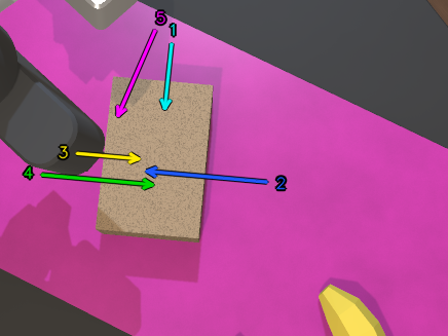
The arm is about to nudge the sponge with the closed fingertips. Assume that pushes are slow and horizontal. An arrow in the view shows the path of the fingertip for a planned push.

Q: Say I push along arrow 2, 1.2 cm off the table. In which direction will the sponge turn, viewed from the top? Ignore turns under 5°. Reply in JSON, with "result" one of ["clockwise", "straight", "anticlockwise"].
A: {"result": "clockwise"}
